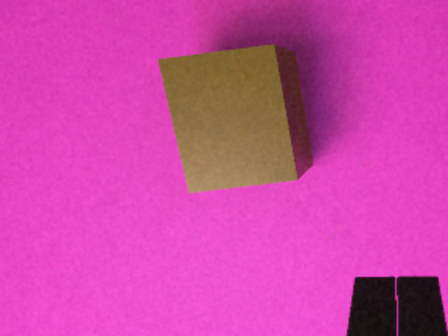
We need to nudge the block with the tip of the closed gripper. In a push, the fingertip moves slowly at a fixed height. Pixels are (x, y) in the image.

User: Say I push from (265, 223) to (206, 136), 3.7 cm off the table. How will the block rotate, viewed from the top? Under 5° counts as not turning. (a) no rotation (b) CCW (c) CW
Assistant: c
